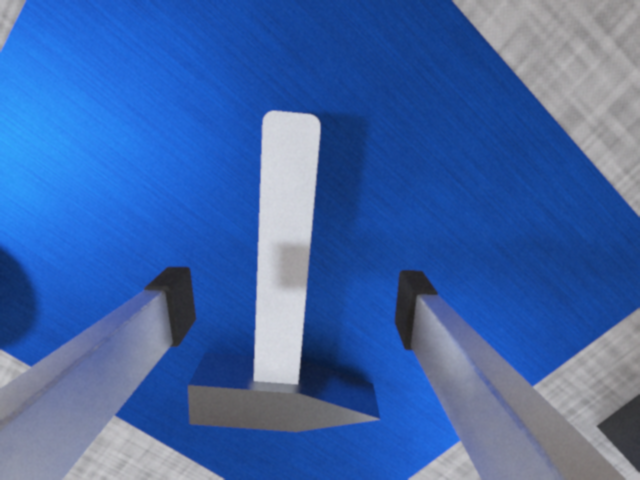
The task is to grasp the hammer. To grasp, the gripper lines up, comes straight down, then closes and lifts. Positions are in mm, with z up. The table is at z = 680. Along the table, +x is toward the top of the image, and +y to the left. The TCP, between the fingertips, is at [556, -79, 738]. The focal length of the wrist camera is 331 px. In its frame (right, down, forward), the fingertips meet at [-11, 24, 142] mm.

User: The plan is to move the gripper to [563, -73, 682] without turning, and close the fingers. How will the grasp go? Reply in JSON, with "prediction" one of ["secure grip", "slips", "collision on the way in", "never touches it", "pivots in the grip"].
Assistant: {"prediction": "pivots in the grip"}

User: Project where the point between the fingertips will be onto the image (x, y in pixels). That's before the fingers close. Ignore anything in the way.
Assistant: [290, 238]

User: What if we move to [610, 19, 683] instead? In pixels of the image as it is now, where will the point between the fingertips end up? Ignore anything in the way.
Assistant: [117, 156]

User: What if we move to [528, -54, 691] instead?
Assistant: [258, 300]

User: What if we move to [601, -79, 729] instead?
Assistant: [294, 187]

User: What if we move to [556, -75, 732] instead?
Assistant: [286, 289]
